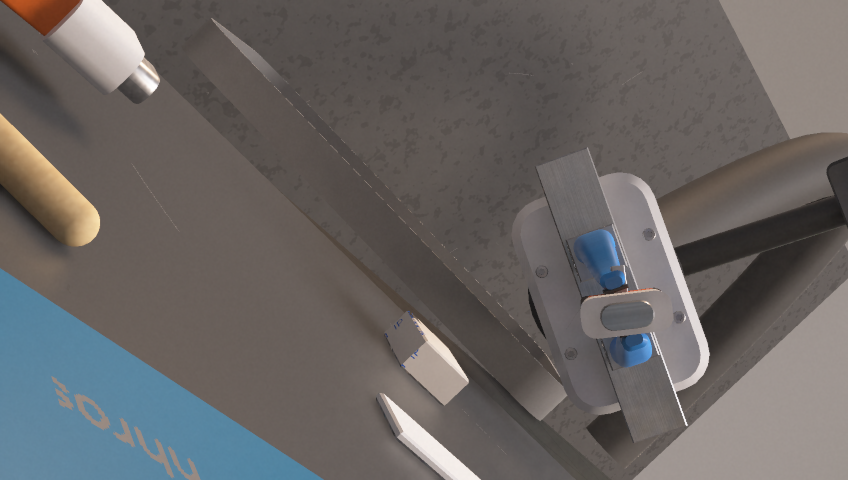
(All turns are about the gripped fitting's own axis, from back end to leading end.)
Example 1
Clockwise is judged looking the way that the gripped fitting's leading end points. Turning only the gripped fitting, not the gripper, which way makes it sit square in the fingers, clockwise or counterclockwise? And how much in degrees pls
Clockwise, 12°

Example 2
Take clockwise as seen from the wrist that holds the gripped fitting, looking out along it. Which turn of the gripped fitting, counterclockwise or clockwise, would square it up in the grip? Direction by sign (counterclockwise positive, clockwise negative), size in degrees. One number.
-12
